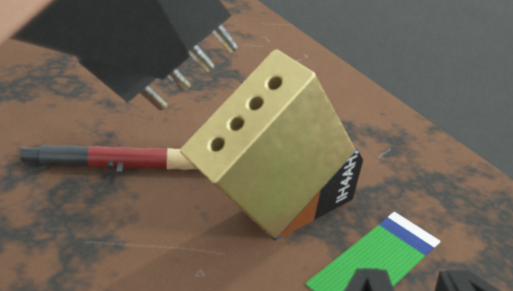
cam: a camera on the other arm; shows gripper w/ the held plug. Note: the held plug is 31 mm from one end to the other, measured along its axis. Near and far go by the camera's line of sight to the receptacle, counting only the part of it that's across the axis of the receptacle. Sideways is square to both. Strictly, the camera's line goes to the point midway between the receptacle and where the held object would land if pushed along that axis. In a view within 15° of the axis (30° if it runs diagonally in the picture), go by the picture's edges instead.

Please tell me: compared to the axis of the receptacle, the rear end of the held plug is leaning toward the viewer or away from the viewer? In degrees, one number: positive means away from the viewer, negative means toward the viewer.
0
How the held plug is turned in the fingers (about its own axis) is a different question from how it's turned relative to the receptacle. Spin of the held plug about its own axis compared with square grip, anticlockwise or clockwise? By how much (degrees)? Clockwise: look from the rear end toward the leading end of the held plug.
0 degrees
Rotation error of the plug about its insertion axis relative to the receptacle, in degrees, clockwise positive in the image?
+12
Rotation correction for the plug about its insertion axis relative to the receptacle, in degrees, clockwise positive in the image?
-12
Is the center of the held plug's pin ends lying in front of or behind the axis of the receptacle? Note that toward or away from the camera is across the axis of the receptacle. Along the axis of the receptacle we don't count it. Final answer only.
Behind
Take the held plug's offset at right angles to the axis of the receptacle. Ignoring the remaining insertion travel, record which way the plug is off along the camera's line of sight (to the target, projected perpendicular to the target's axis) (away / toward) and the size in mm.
Away, 5.4 mm
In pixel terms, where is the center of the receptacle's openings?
(245, 112)
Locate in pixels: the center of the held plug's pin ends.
(197, 76)
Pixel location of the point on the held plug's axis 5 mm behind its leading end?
(187, 66)
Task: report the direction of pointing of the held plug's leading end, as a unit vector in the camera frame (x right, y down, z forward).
[0.43, 0.45, 0.79]
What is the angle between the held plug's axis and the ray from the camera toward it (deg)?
45 degrees
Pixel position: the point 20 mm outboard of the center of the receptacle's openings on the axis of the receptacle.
(214, 73)
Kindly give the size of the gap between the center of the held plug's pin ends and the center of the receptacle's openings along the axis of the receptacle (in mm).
17.8 mm
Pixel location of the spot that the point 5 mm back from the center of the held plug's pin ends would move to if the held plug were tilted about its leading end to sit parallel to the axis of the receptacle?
(188, 65)
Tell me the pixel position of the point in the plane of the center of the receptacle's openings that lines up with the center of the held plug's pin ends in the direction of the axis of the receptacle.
(225, 110)
